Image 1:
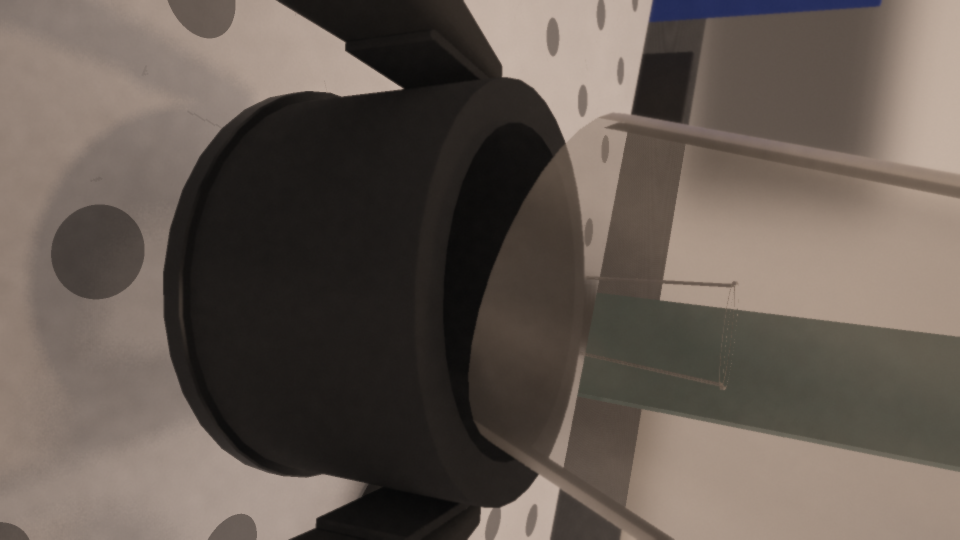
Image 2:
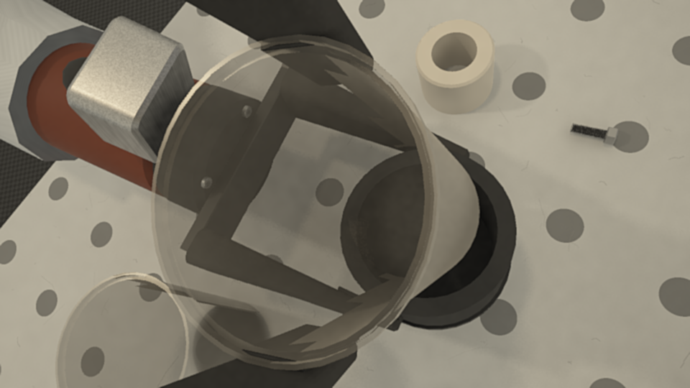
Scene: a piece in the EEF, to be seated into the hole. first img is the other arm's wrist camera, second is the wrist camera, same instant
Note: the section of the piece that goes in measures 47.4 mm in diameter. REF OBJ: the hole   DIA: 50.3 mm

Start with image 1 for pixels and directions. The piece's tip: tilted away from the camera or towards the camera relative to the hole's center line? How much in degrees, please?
Away, 4°

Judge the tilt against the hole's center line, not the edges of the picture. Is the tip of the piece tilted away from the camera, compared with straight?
Yes

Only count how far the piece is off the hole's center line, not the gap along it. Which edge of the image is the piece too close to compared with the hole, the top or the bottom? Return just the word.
top

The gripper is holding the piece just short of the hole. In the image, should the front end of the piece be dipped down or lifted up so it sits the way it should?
down

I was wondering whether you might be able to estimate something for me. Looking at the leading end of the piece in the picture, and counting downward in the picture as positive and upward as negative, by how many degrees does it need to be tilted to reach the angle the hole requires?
+19°

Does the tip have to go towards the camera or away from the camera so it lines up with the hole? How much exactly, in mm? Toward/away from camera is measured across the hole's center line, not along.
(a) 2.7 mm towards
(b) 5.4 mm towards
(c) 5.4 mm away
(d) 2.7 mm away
c

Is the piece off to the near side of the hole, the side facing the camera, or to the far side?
near
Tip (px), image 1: [572, 285]
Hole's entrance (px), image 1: [524, 291]
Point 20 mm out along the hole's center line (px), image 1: [659, 297]
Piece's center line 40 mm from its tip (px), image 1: [899, 418]
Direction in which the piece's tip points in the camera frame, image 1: [-0.80, -0.34, 0.49]
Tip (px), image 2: [408, 211]
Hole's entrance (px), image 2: [424, 227]
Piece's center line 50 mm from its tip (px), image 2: [349, 206]
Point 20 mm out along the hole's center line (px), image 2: [419, 209]
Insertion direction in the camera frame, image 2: [0.24, 0.35, 0.91]
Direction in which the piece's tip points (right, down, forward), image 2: [0.42, 0.06, 0.91]
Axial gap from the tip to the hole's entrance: 9.3 mm
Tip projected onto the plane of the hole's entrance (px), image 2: [411, 219]
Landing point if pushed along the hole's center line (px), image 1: [510, 283]
